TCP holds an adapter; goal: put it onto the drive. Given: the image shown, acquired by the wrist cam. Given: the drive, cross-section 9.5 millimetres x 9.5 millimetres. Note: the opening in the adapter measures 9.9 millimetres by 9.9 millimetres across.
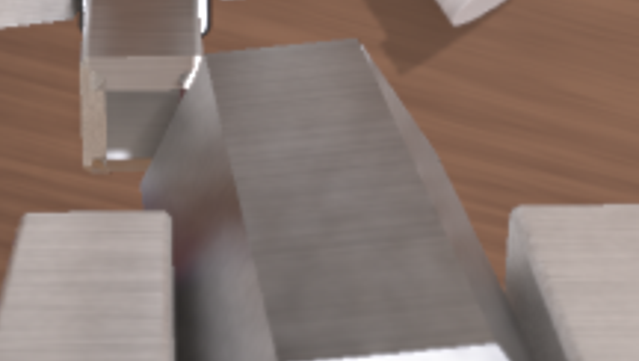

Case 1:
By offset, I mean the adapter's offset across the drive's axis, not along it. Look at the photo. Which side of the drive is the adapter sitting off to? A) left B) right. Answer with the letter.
B
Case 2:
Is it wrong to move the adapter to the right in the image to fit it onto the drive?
Yes
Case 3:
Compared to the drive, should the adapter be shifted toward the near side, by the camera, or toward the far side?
Toward the near side, 4.0 mm.
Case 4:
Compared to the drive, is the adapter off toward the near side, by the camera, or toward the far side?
Toward the far side, 4.0 mm.
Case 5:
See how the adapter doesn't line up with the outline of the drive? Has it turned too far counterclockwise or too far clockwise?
counterclockwise
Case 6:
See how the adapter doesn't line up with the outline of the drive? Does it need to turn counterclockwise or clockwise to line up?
clockwise
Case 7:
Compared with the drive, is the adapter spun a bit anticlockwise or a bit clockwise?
anticlockwise
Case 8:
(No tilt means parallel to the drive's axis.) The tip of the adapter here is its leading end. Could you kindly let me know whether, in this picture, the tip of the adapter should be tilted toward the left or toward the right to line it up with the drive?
The tip should be tilted toward the right.
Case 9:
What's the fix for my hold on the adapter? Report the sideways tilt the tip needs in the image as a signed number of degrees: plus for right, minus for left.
3°
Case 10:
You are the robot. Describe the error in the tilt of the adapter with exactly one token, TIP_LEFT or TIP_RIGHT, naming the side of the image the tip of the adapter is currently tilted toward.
TIP_LEFT
